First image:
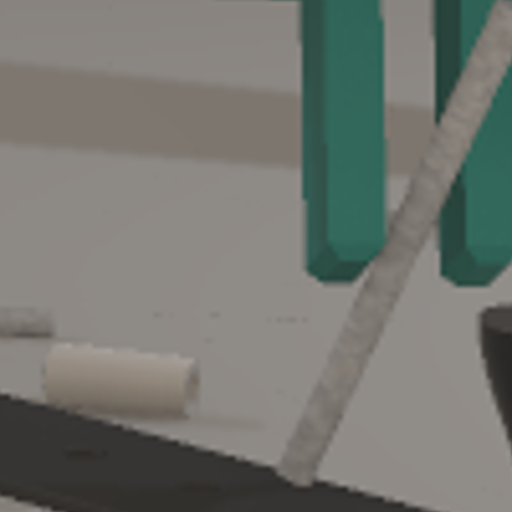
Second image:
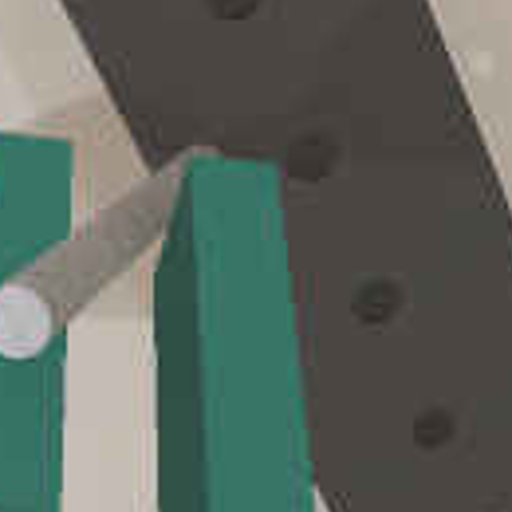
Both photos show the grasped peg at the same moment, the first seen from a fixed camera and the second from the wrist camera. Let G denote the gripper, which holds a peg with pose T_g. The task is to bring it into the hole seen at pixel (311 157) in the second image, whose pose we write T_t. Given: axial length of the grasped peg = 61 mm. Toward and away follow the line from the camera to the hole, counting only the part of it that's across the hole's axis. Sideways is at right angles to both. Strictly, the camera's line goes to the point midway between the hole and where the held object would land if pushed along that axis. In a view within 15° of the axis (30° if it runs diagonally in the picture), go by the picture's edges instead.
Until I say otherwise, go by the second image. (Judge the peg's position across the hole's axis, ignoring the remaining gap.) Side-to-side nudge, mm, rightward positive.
10.5 mm
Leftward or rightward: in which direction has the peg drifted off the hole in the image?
Leftward
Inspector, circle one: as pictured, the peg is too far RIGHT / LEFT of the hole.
Left
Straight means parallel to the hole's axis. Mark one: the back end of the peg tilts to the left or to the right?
left
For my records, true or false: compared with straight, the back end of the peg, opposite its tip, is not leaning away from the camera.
True
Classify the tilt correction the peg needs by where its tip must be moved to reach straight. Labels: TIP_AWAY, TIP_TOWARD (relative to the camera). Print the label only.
TIP_TOWARD
